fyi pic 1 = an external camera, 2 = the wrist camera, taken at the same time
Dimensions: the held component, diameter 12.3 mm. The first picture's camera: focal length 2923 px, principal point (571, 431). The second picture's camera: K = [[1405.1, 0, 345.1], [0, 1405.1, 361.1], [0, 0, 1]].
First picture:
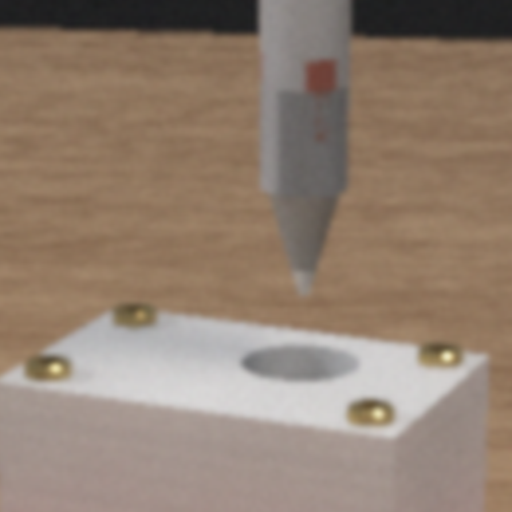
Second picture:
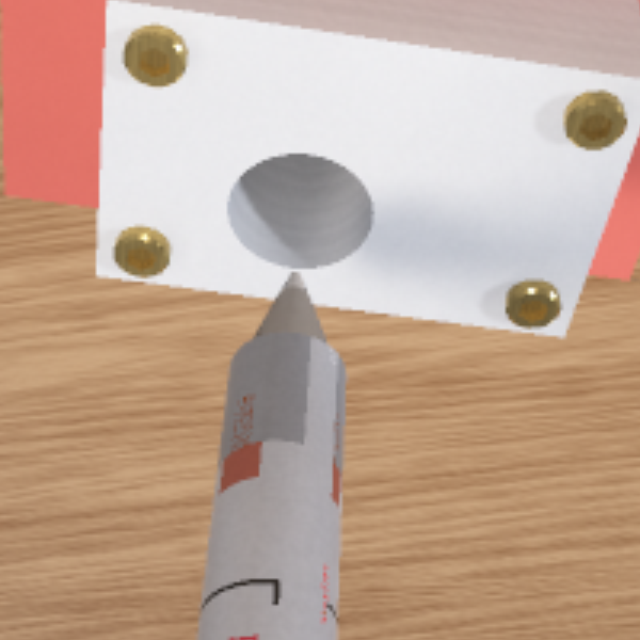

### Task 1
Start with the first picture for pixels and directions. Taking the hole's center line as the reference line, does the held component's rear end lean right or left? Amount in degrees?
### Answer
0 degrees
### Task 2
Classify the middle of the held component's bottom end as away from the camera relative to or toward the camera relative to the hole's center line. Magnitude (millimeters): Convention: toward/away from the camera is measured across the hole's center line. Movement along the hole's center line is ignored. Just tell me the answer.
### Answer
away, 1.1 mm
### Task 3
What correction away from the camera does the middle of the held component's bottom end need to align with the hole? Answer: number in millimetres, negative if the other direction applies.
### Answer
-1.1
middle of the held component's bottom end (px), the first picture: (303, 295)
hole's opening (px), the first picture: (300, 363)
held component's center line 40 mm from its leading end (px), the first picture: (305, 15)
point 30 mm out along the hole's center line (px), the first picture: (301, 157)
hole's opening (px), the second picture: (300, 213)
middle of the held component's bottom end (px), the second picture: (295, 275)
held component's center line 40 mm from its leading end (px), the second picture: (273, 560)
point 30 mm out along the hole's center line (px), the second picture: (286, 397)
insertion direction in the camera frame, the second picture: [0.03, -0.70, 0.71]
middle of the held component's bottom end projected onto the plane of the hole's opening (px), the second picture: (299, 220)
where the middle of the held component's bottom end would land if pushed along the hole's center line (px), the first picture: (303, 360)
